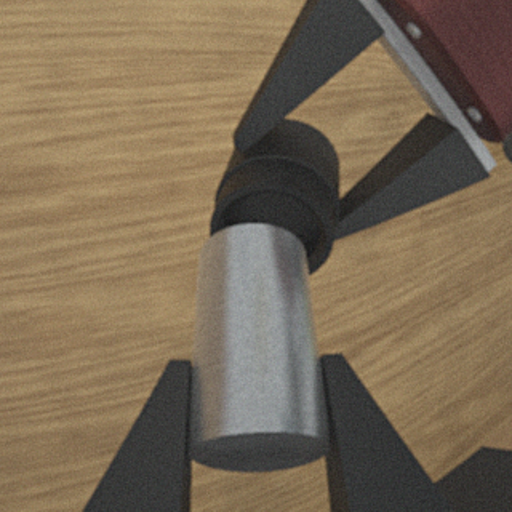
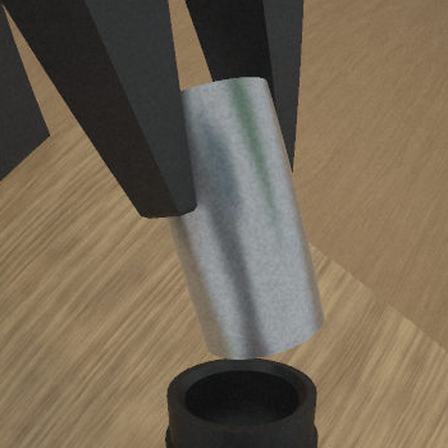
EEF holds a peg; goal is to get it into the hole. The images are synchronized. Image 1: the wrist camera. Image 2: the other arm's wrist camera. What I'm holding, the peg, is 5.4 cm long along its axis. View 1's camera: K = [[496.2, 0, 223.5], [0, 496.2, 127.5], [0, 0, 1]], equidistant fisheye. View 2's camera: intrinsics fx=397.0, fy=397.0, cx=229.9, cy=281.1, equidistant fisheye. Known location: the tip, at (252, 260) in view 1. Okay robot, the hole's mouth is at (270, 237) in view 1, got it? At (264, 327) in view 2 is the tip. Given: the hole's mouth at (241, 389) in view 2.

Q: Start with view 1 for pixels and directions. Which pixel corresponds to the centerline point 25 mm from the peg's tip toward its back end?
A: (255, 340)
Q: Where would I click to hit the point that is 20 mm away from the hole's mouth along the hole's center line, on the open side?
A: (261, 282)
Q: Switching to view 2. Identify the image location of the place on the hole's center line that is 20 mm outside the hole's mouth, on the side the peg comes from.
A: (241, 314)
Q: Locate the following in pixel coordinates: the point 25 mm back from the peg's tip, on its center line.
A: (236, 225)
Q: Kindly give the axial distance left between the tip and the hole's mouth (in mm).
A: 16.8
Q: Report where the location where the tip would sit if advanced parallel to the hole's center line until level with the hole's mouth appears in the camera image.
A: (263, 389)
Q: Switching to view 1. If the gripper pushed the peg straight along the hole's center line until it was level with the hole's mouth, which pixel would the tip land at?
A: (261, 224)
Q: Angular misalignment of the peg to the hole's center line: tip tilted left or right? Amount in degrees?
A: 12.5 deg left
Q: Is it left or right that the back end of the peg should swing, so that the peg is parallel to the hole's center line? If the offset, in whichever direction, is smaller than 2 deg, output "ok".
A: Left
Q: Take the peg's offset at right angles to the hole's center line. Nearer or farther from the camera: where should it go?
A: farther
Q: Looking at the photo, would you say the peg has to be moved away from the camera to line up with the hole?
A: Yes
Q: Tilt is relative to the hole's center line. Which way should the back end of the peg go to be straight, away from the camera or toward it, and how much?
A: Toward the camera, 7.9 degrees.
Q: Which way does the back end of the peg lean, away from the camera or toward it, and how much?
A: Away from the camera, 7.9 degrees.
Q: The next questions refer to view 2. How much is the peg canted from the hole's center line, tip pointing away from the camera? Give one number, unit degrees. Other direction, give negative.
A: +2.9
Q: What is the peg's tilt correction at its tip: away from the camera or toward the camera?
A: The tip needs 2.9° toward the camera.
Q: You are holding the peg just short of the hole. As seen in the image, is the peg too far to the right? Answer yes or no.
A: Yes
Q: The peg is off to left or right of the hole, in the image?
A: Right
